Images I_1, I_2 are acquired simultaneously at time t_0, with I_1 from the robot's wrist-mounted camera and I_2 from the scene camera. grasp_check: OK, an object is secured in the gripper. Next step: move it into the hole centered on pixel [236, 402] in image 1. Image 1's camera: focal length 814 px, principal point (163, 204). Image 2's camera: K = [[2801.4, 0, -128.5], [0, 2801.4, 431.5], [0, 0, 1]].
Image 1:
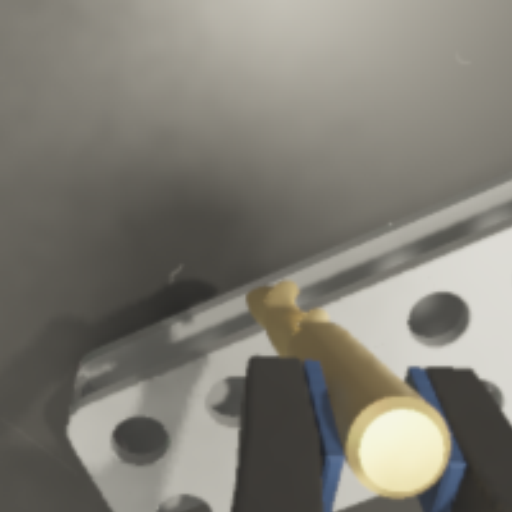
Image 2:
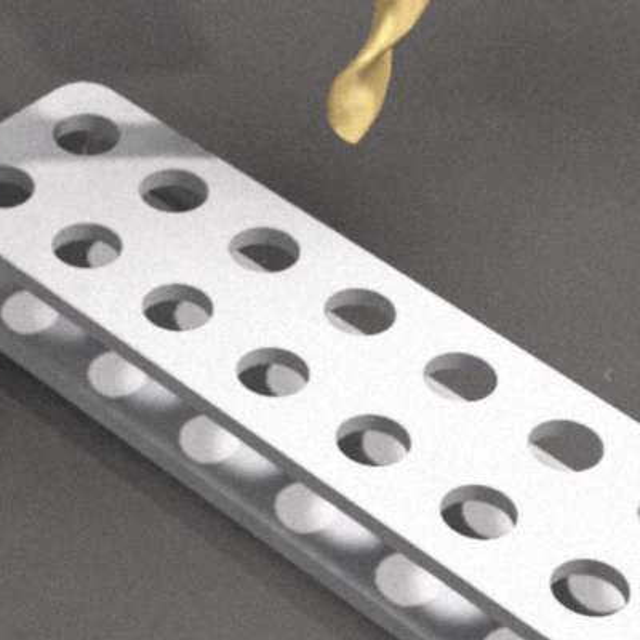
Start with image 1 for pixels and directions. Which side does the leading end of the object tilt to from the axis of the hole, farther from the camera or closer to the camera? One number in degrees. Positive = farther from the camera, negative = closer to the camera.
15

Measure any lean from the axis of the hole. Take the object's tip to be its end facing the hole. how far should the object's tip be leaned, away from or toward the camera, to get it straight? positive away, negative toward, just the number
-15°

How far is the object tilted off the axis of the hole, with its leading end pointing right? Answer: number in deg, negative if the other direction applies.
-4

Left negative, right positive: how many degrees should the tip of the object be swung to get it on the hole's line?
4°

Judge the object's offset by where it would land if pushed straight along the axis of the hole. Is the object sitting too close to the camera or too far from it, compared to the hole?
Too close

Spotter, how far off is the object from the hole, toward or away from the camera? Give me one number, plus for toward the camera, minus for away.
+37 mm
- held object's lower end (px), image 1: (271, 296)
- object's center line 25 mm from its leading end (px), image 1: (290, 318)
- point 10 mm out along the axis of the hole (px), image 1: (239, 424)
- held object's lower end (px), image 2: (342, 126)
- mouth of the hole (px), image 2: (173, 189)
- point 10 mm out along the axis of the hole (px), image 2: (176, 157)
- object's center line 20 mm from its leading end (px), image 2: (372, 58)
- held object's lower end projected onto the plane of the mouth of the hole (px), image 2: (336, 173)
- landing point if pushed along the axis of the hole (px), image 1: (263, 271)
